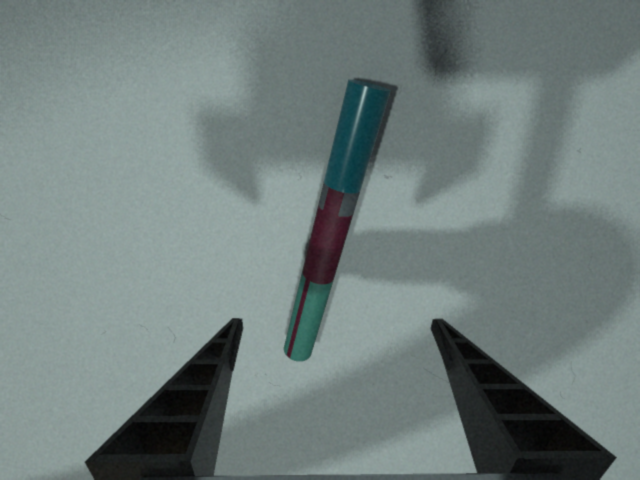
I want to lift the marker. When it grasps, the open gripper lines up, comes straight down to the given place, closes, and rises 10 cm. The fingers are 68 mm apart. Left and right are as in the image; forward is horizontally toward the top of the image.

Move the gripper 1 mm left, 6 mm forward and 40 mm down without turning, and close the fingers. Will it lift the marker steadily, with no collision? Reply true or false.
false

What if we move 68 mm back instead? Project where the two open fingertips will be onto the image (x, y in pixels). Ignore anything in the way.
(259, 434) and (408, 433)

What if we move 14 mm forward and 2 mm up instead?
(237, 294) and (439, 295)

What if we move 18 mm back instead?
(248, 358) and (424, 358)
